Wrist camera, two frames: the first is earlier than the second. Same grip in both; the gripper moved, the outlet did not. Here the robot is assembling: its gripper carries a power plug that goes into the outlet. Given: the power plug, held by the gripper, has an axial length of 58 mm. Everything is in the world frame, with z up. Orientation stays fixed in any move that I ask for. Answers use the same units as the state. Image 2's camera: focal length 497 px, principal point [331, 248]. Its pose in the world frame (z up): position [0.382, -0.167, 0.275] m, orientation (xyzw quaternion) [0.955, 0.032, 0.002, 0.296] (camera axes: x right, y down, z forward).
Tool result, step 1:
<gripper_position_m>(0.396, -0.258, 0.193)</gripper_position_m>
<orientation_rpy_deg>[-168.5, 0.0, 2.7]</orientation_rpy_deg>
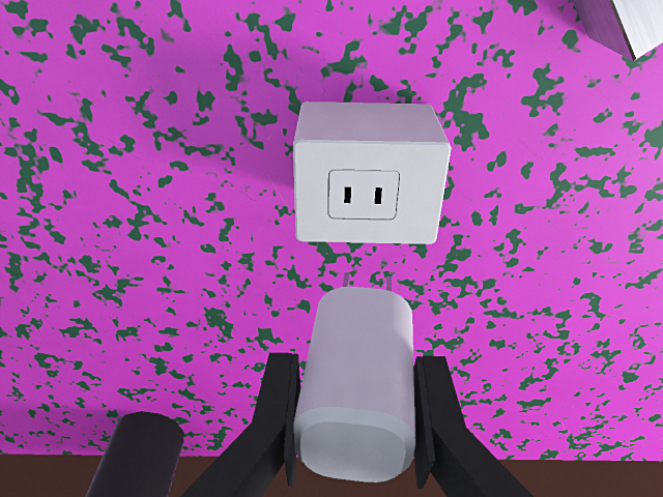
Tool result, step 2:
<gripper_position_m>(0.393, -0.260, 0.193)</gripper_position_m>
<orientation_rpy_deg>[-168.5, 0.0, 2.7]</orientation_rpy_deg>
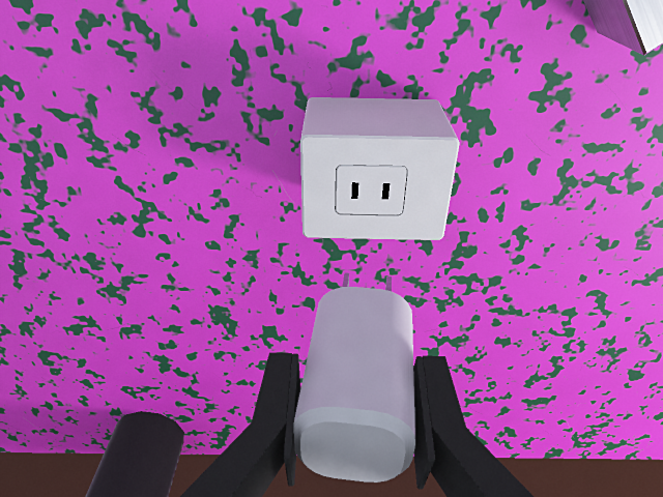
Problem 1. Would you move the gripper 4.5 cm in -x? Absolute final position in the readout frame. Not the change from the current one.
(0.348, -0.260, 0.193)
